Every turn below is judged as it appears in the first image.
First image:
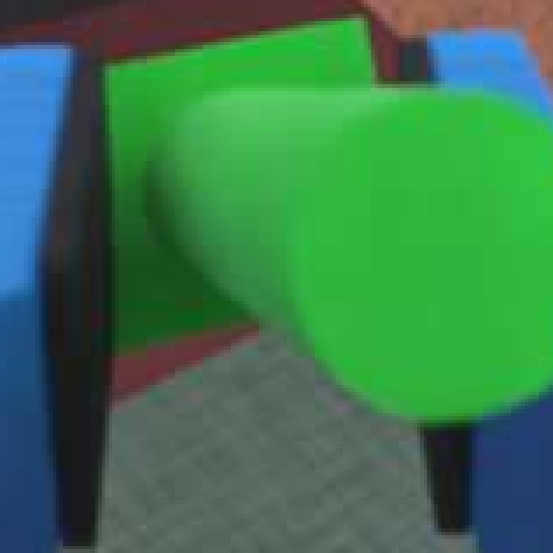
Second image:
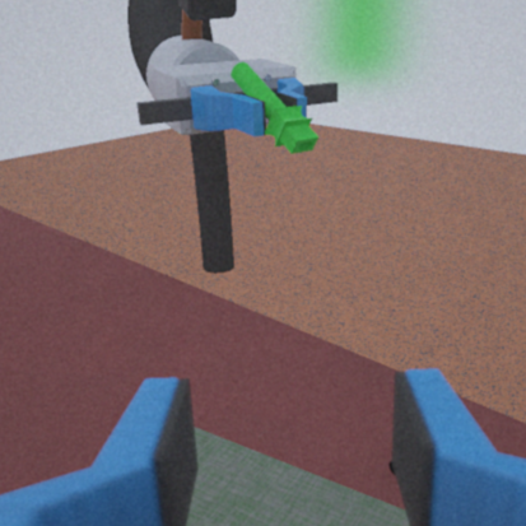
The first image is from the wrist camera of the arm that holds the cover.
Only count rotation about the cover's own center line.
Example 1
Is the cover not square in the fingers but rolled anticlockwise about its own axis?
Yes
